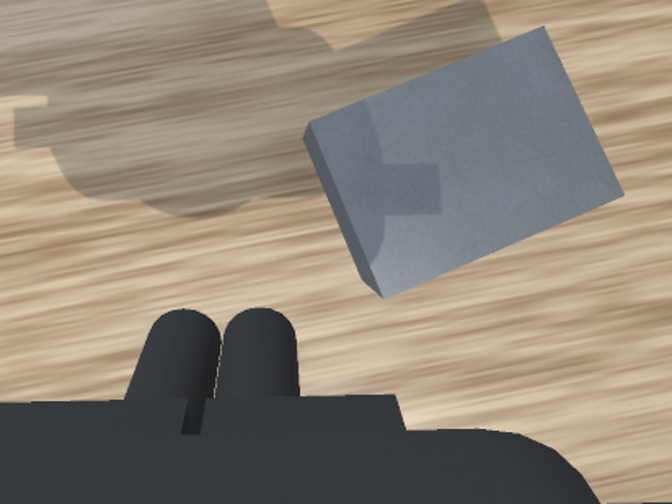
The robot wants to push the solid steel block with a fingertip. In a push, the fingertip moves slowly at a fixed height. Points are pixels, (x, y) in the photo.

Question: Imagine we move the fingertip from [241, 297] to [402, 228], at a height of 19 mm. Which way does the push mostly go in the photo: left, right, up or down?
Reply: right

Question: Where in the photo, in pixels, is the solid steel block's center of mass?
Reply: [444, 163]

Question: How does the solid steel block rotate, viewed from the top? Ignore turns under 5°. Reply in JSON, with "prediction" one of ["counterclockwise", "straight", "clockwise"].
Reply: {"prediction": "counterclockwise"}
